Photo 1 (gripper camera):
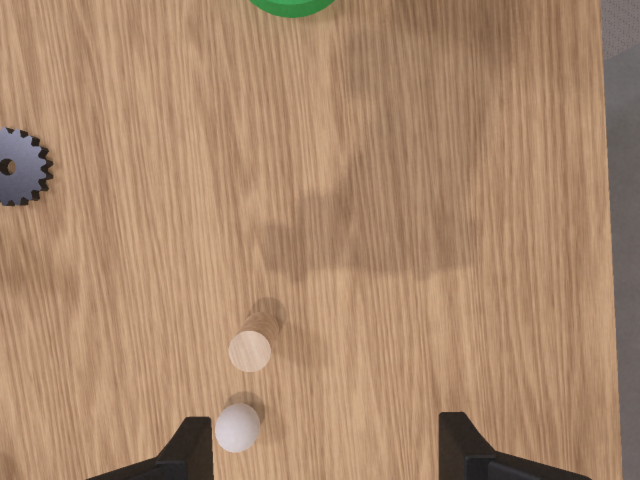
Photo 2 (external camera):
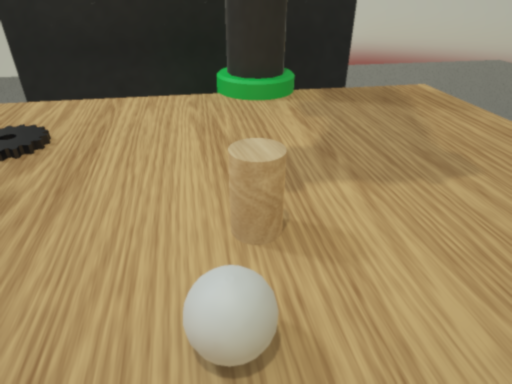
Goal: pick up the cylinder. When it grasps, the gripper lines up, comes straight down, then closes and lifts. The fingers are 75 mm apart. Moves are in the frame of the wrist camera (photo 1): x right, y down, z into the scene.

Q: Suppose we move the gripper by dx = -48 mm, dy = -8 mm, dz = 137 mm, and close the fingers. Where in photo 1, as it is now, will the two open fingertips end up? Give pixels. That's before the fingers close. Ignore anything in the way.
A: (201, 330) and (308, 328)

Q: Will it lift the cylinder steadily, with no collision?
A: Yes
